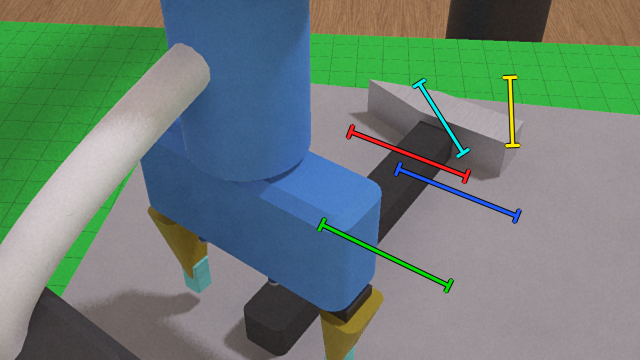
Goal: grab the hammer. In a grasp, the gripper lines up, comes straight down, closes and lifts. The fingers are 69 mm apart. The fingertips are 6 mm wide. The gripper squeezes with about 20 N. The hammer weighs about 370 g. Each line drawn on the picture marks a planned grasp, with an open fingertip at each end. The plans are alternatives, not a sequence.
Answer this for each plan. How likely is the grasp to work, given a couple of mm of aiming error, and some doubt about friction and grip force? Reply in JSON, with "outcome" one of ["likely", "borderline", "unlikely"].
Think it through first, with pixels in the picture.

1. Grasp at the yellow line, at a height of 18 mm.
Open fingertips: (512, 145) and (509, 77)
Way in: a finger hits the hammer at (507, 136).
Answer: {"outcome": "unlikely"}

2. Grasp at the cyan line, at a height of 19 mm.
Open fingertips: (419, 83) and (463, 152)
Way in: clear.
The fingers overlap it by 5 mm from their tips.
Width at the pads: 38 mm
Once gripped, the pads press on it about 10° from head-on.
Weight: about 370 g
Center of mass: (442, 135), 13 mm horizontally from the middle of where it's gripped
The pads can hold that.
Answer: {"outcome": "likely"}
